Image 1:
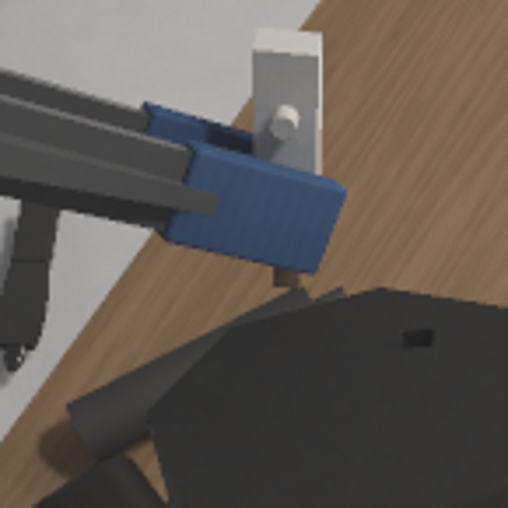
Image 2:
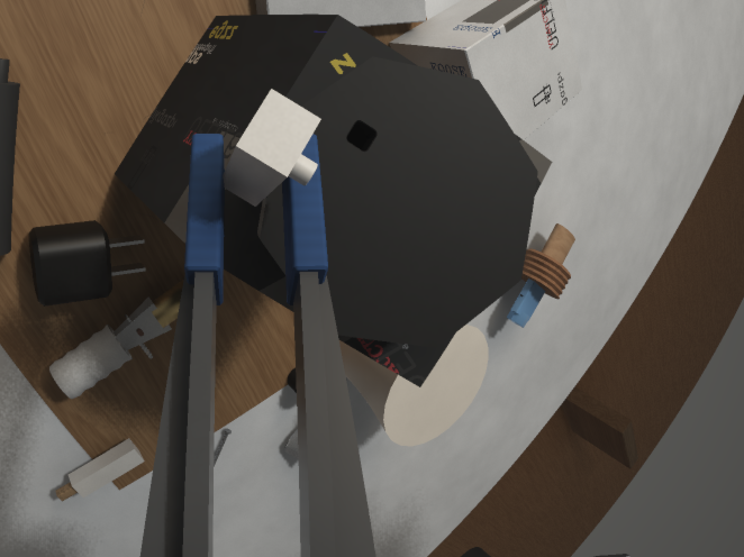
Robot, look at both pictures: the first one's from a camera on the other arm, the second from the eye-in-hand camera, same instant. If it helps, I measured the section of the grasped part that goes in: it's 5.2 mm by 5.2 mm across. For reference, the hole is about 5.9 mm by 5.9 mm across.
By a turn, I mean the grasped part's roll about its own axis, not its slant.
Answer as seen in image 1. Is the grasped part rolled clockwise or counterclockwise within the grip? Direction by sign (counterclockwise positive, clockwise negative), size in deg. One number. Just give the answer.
-31
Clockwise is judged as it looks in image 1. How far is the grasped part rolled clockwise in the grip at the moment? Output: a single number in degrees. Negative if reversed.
31
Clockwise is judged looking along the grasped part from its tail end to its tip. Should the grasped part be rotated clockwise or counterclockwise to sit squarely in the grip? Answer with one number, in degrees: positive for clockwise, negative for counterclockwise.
-31
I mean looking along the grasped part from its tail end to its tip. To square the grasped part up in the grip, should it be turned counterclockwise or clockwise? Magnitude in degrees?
31 degrees counterclockwise
